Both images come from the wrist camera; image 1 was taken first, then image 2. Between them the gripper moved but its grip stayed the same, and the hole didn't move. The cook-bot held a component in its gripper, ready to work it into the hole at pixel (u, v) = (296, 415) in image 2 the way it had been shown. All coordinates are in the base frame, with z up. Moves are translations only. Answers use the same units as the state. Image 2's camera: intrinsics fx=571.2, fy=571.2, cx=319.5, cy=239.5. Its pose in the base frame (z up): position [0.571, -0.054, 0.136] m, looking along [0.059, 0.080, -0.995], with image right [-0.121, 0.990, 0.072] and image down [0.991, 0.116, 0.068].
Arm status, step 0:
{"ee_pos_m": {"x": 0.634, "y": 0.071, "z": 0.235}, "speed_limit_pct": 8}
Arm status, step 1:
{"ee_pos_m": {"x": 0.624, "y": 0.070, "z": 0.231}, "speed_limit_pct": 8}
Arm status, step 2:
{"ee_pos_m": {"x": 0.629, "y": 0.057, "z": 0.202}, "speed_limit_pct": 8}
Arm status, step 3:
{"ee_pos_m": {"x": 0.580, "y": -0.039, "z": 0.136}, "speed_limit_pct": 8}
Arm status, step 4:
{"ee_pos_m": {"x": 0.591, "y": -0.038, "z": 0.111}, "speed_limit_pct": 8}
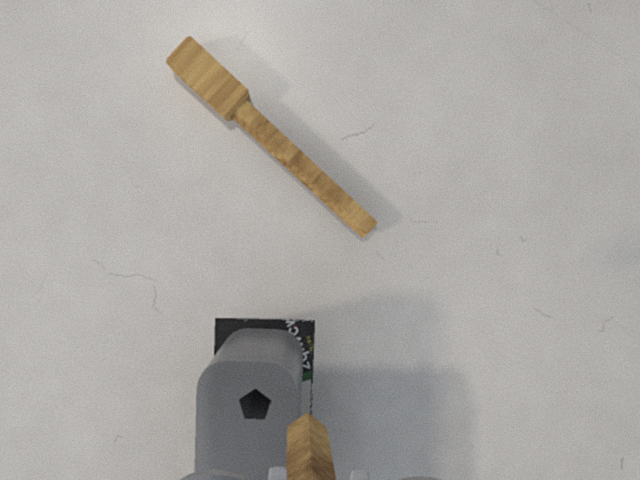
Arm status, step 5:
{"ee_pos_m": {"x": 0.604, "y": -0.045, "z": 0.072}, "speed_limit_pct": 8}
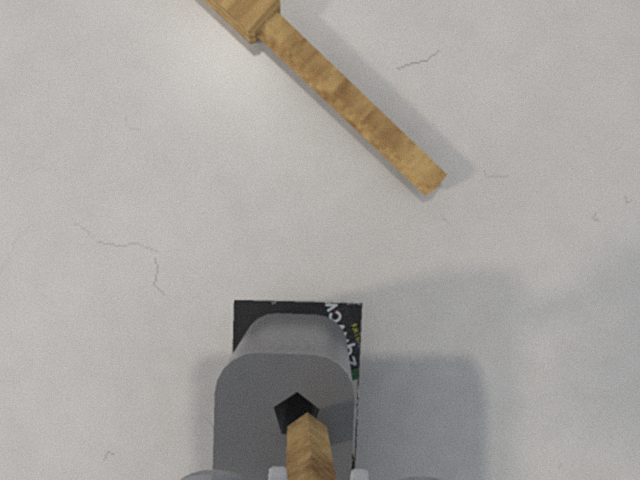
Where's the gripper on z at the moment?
0.072
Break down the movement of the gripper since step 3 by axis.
{"x": 0.024, "y": -0.006, "z": -0.064}
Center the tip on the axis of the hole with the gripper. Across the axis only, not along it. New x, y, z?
{"x": 0.601, "y": -0.047, "z": 0.072}
